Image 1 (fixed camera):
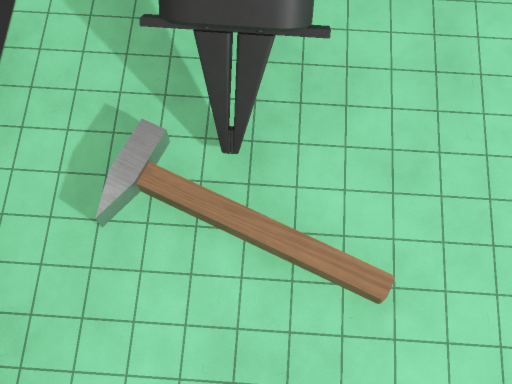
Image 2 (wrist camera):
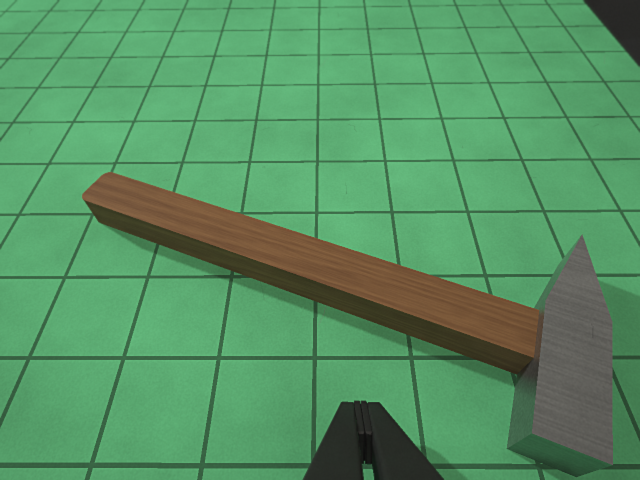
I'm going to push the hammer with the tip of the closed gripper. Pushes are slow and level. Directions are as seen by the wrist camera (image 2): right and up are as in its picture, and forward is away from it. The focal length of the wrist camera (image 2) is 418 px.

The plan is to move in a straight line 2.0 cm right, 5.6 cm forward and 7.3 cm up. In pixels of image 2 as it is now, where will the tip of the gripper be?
(393, 199)

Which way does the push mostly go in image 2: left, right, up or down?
up

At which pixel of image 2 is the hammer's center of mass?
(518, 342)

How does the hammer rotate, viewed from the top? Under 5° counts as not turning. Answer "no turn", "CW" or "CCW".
CW
